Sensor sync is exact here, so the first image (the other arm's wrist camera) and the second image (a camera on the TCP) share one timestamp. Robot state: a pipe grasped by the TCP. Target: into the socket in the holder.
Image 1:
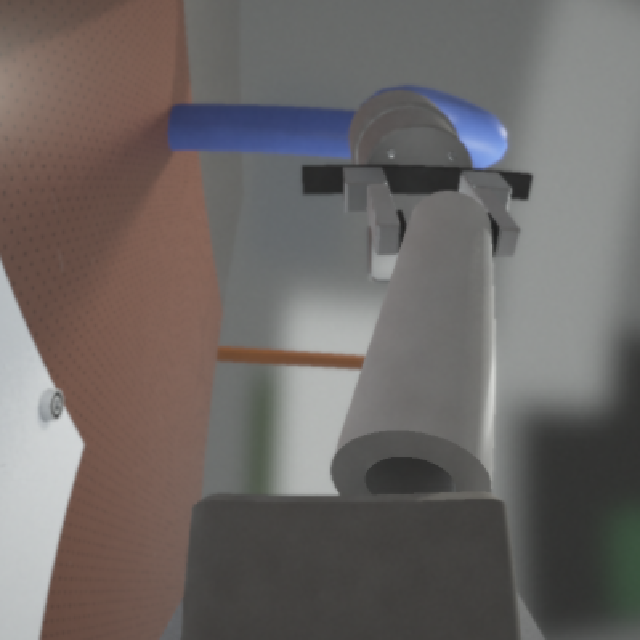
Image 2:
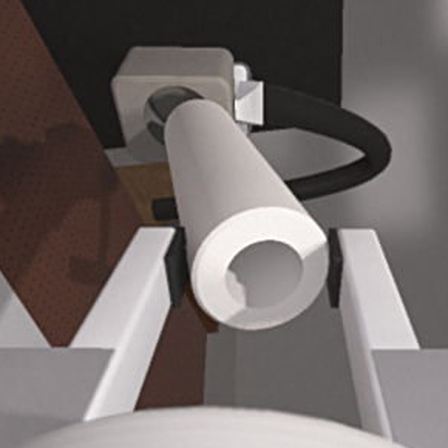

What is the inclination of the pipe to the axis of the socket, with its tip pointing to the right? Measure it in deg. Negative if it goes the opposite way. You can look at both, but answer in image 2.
-8

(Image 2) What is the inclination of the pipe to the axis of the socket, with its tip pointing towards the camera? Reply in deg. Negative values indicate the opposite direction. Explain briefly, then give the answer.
Tip at (200, 136)
50 mm back along its center line: (214, 166)
If it were straight, that would be at (190, 194)
The difference has a component of 29.0 px nearer to the camera
At about 1.89 px/mm, that's 29.0 / 1.89 = 15.3 mm
Its tail end leans asin(15.3 / 50) = 18° that way, so its tip points further from the camera
So: -18

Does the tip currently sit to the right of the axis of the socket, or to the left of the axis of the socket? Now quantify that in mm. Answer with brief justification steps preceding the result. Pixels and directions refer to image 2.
Tip at (200, 136), socket at (179, 120)
Gap along the axis ≈ 9.1 mm
Pushed straight in, it lands at (202, 127)
Its miss has a component of 23.5 px to the right
Scale that way ≈ 1.96 px/mm
Offset = 23.5 / 1.96 = 12.0 mm
So: right, 12.0 mm
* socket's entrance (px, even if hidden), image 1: (359, 530)
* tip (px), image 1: (409, 486)
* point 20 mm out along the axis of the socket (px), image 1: (358, 450)
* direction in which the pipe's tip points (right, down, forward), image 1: [-0.21, 0.67, -0.71]
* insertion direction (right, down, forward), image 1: [0.02, 0.85, -0.53]
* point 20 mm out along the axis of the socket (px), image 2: (174, 140)
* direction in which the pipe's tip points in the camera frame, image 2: [-0.28, -0.49, 0.82]
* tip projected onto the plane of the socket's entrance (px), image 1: (412, 525)

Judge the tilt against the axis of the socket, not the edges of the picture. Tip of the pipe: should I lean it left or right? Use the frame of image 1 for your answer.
Right.

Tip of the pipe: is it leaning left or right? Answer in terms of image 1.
Left.
